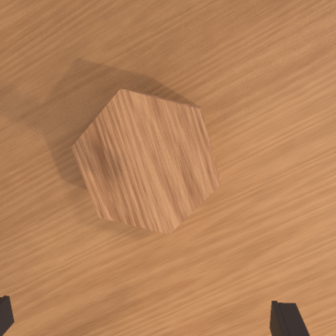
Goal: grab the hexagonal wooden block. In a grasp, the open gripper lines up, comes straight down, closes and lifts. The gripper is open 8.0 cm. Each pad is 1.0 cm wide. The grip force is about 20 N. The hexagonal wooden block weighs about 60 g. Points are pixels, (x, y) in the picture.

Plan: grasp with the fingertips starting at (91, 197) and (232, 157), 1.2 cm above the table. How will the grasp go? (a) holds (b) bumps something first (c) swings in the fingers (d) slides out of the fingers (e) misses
a
